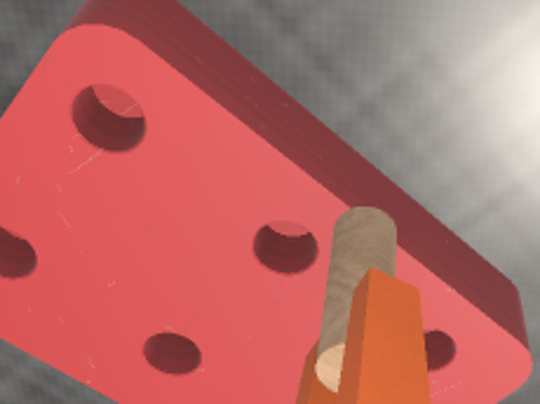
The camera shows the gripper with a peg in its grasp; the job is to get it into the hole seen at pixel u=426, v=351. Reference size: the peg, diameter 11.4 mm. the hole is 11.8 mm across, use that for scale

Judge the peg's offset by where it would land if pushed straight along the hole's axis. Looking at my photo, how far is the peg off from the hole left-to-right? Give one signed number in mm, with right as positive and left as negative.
-11.4 mm
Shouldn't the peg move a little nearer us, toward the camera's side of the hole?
No
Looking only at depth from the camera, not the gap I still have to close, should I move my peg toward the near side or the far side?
Toward the far side.
